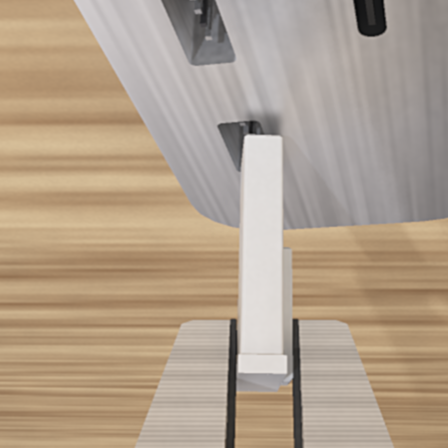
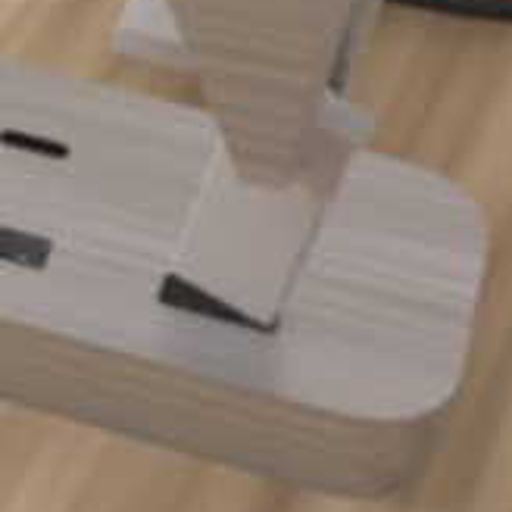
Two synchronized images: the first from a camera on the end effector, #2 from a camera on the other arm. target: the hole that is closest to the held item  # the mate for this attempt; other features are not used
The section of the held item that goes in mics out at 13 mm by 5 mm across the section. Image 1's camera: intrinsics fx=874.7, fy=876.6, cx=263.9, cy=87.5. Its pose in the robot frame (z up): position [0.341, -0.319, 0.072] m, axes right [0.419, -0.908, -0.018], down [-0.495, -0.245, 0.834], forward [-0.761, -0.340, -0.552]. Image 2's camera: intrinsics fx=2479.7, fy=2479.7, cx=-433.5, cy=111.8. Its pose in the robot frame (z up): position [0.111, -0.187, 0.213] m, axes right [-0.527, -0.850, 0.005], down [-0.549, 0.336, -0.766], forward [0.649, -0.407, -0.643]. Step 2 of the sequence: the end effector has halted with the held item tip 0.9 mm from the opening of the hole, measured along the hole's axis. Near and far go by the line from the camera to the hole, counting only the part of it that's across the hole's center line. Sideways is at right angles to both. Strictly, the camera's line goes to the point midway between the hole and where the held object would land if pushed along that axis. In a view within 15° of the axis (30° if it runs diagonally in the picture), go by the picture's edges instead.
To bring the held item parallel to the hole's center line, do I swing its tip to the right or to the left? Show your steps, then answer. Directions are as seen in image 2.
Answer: Tip at x=227, y=288
10 mm back along its center line: x=252, y=228
If it were straight, that would be at x=242, y=224
The difference has a component of 10.3 px to the right
At about 9.19 px/mm, that's 10.3 / 9.19 = 1.1 mm
Its tail end leans asin(1.1 / 10) = 6° that way, so its tip points to the left
=> Right
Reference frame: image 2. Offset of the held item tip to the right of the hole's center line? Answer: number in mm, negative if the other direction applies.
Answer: 0.4
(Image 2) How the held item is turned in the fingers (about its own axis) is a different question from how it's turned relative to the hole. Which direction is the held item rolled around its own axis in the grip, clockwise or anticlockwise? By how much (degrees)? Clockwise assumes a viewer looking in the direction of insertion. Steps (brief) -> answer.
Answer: Across its tip, its midline runs from x=177, y=260 to x=277, y=316
Square in the fingers, that would run from x=175, y=262 to x=279, y=314
So it's rolled about 4° clockwise
=> Clockwise, 4°
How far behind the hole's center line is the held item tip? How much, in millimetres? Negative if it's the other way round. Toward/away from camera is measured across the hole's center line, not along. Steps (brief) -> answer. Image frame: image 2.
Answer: Image 2: tip at x=227, y=288, hole at x=219, y=302
Image 1: tip at x=260, y=153, hole at x=247, y=147
Let g be the gap along the axis, d the offset away from image 2's camera, and s the offset to the right in image 2
s ≈ 0.4 mm
In image 2 it looks 1.8 mm out along the axis: 0.74 g + 0.68 d = 1.8
In image 1 it looks 1.8 mm across the axis (right is positive): 0.97 d + 0.25 s = 1.8
Solving: g = 0.8 mm, d = 1.8 mm
=> 1.8
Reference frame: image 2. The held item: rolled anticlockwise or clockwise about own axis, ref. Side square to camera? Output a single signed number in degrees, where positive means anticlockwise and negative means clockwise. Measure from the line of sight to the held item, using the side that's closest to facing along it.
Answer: -11
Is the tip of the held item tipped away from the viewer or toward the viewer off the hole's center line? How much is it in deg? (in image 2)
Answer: Away, 1°
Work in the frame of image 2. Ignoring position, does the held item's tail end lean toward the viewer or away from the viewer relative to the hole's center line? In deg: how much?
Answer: Toward, 1°
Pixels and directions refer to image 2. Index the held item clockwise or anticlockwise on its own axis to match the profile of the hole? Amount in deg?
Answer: Anticlockwise, 14°
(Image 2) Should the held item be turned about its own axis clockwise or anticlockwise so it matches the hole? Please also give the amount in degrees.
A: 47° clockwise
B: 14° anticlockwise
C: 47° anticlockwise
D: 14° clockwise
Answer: B
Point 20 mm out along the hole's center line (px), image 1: x=243, y=288
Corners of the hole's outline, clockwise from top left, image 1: x=215, y=123, x=259, y=119, x=277, y=169, x=237, y=172
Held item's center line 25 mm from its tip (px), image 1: x=259, y=341
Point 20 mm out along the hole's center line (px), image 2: x=251, y=172
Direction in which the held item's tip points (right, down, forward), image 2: [-0.11, 0.73, 0.68]
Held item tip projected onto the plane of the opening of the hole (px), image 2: x=225, y=293
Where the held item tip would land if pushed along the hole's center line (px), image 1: x=261, y=148
